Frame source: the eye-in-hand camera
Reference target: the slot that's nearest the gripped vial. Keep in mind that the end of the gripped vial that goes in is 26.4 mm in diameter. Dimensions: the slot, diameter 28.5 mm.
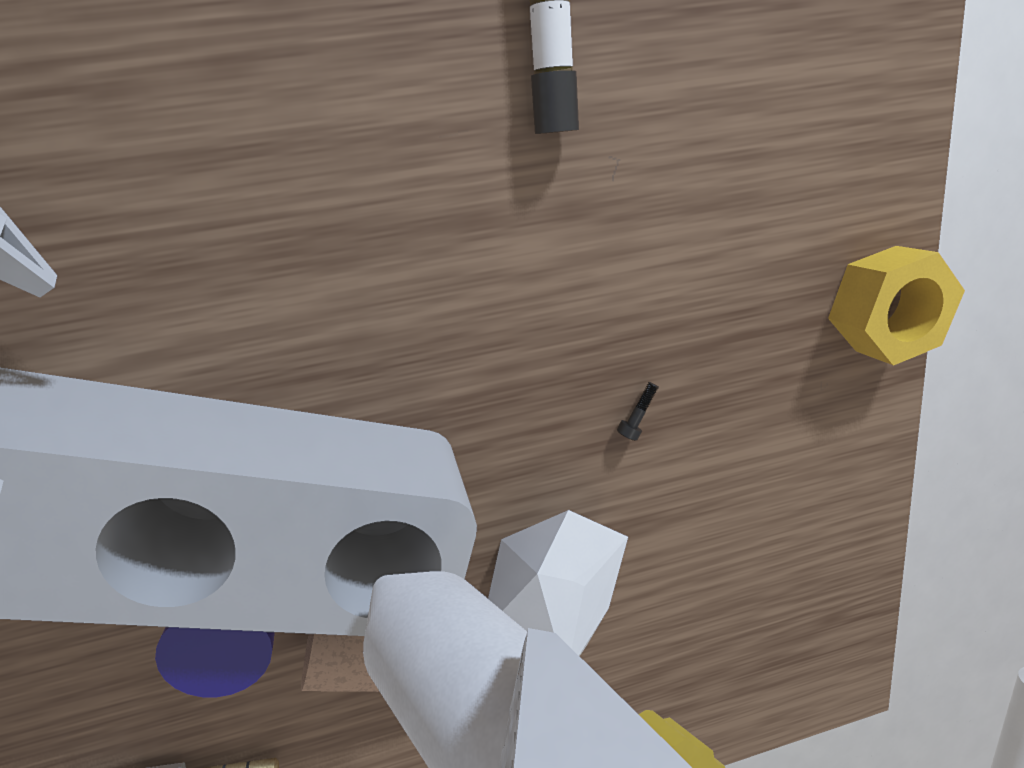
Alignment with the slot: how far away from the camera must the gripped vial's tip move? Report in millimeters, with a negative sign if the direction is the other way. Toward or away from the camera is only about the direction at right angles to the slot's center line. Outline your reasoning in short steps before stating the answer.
Leading end at (385, 588), slot at (384, 571)
Gap along the axis ≈ 6.9 mm
Pushed straight in, it lands at (384, 571)
Its miss has a component of 0.3 px away from the camera
Scale that way ≈ 3.42 px/mm
Offset = 0.3 / 3.42 = 0.1 mm
=> -0.1

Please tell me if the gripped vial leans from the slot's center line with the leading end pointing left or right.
Left

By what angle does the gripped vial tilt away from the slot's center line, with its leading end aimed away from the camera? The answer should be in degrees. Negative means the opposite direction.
+11

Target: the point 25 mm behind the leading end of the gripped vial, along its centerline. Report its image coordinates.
(428, 636)

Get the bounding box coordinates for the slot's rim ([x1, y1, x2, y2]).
[324, 520, 441, 618]

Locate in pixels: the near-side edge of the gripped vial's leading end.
(383, 575)

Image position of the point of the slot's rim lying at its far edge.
(387, 618)

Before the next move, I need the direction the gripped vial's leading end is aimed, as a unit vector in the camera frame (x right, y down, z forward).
[-0.52, -0.11, 0.85]

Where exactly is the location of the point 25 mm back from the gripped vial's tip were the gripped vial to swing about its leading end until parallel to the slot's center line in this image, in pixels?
(390, 666)
